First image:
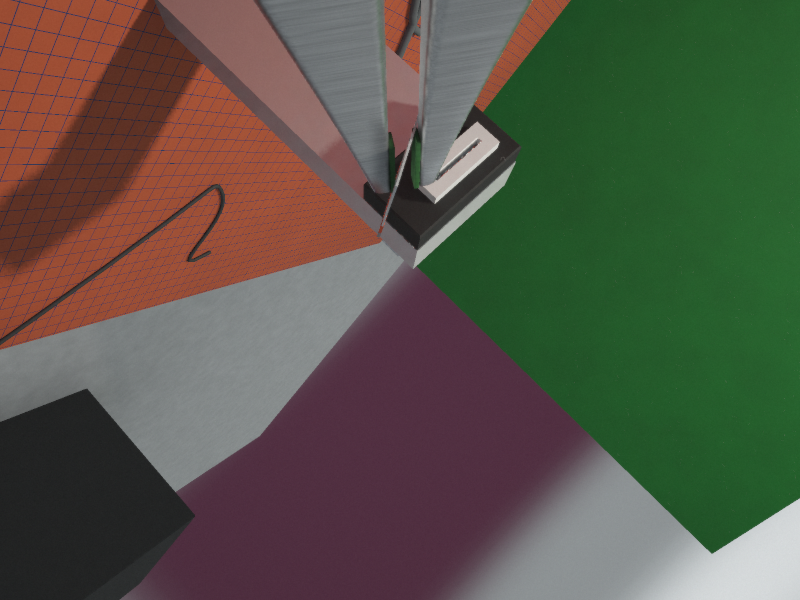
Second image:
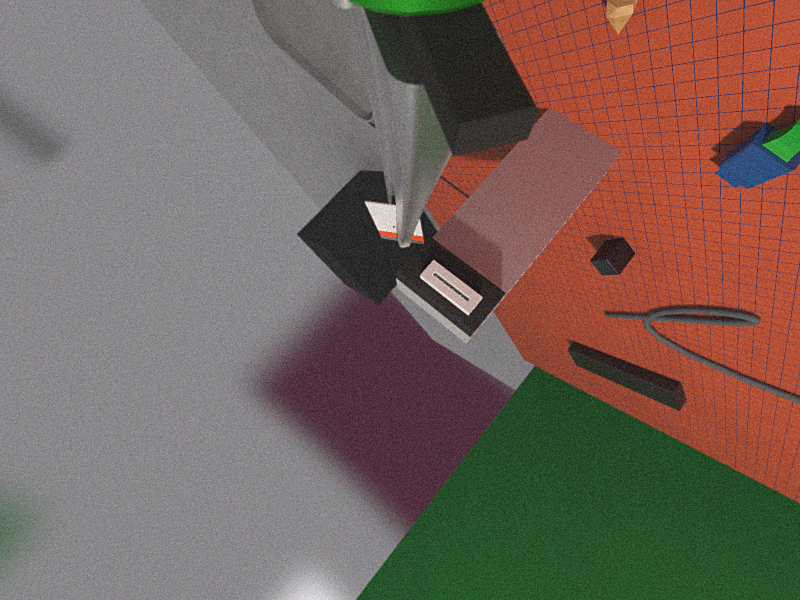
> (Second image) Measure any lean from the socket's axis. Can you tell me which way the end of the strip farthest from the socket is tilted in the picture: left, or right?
Left
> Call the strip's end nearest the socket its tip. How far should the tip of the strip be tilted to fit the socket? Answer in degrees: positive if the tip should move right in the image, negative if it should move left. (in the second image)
-4°
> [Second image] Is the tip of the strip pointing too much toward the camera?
No
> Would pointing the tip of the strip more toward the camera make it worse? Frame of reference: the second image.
No
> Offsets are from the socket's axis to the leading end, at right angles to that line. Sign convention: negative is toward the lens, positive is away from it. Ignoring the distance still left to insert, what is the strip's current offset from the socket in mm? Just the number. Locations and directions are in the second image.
19
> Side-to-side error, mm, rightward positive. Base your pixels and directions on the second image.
-24 mm
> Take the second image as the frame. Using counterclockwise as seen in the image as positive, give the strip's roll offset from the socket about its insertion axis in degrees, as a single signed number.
30
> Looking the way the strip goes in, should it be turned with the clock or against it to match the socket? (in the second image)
With it
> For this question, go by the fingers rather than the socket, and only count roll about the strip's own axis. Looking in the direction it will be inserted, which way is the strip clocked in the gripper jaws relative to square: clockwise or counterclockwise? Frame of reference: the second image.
Clockwise
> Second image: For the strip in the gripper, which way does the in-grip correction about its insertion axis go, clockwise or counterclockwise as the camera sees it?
counterclockwise
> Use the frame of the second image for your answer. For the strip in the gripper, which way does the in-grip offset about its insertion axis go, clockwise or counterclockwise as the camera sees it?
clockwise
